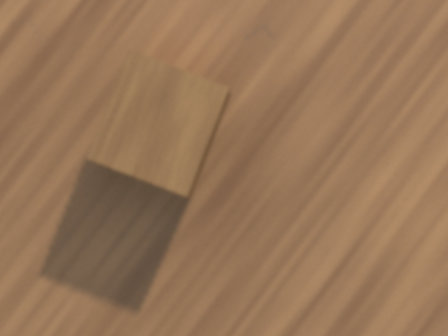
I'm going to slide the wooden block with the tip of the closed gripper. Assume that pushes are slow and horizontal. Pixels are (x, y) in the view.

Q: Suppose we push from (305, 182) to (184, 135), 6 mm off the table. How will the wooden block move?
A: It slides along with almost no turn.
